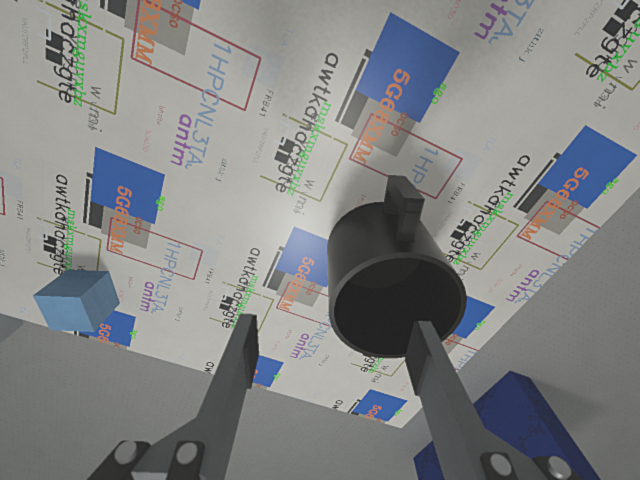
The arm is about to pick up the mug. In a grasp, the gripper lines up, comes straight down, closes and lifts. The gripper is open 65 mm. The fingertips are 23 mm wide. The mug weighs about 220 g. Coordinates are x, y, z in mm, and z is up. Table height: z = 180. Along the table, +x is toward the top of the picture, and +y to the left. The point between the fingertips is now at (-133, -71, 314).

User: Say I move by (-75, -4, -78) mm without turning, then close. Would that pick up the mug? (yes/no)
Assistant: no

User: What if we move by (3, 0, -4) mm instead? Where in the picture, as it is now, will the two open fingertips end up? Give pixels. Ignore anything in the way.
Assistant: (259, 322) and (407, 329)

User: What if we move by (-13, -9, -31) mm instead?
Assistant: (287, 308) and (407, 314)
